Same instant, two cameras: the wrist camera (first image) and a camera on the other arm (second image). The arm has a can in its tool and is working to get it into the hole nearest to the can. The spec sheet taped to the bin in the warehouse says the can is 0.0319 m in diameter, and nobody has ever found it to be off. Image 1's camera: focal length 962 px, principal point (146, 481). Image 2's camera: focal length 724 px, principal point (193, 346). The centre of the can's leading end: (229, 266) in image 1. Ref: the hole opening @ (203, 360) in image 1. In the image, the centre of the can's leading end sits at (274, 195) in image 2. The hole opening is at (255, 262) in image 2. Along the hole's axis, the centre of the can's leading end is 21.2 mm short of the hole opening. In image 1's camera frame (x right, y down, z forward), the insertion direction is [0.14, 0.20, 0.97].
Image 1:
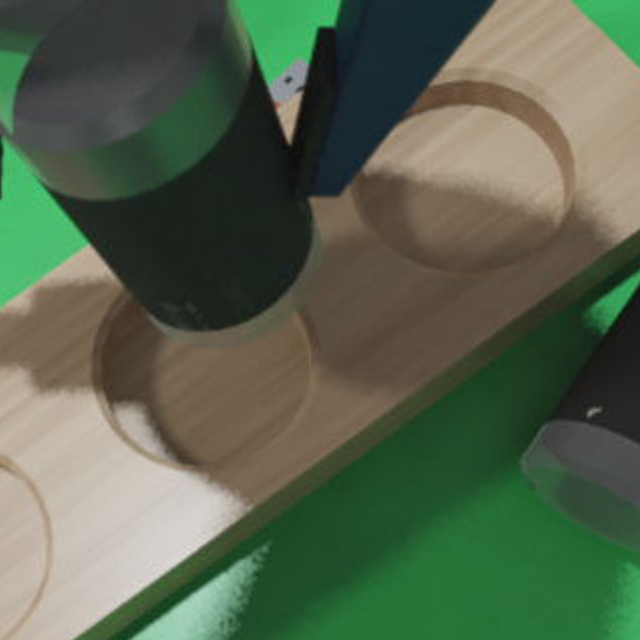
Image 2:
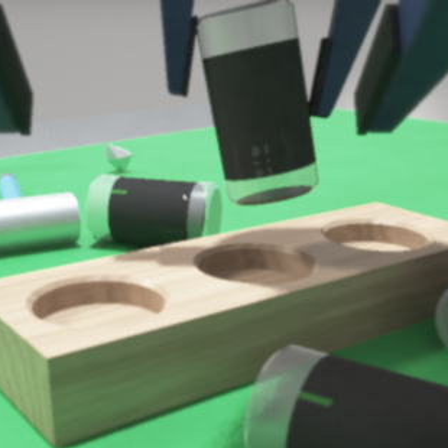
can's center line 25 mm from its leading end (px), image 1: (184, 186)

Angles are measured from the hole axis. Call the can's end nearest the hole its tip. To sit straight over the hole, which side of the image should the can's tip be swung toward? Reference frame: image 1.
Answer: Left
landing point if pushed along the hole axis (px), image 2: (270, 253)

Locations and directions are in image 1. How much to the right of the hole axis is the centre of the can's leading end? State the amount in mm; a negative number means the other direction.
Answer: +7.7

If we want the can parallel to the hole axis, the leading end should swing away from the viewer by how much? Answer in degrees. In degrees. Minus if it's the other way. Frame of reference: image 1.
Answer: +6
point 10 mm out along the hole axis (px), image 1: (199, 342)
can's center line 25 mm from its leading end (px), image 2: (261, 121)
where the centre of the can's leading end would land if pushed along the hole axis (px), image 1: (236, 312)

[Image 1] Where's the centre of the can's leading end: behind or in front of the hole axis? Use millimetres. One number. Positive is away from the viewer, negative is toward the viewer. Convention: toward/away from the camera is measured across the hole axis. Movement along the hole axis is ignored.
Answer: +8.1

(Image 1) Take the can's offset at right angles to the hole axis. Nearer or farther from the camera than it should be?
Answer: farther
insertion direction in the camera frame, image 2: [-0.01, 0.90, 0.43]

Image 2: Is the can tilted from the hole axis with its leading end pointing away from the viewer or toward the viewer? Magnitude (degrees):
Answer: toward, 3 deg

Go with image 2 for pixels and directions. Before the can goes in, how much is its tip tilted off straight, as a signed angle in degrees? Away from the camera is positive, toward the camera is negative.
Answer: -3°

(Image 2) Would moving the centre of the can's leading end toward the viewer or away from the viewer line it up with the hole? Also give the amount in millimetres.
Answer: toward, 9.8 mm

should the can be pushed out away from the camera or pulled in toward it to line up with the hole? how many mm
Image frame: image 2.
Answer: pulled in toward the camera, 9.8 mm
